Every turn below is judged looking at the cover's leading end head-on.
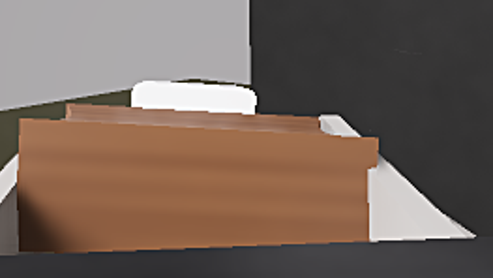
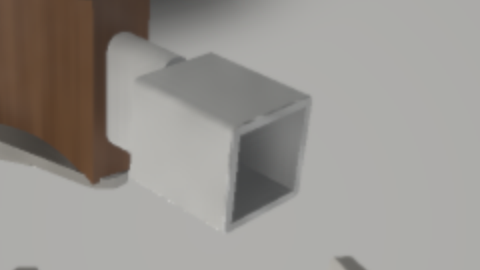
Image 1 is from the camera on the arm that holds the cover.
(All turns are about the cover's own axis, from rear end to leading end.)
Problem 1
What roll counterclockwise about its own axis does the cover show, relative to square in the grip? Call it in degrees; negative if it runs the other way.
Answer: +5
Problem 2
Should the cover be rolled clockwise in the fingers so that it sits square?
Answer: Yes
